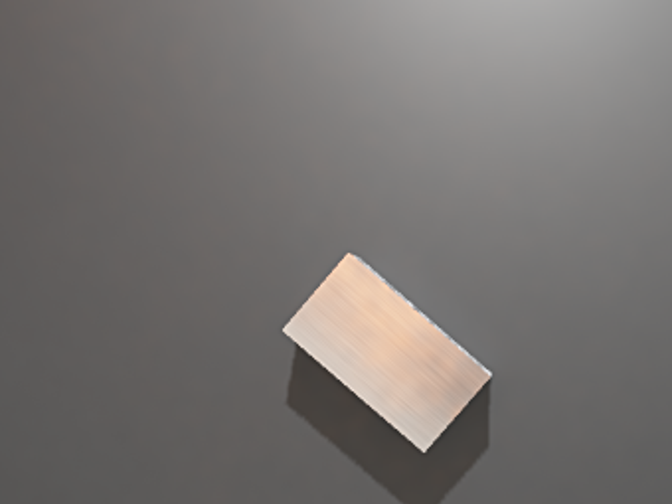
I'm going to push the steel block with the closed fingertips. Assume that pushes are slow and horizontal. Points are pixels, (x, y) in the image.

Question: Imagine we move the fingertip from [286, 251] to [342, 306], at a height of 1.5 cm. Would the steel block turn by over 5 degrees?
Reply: No
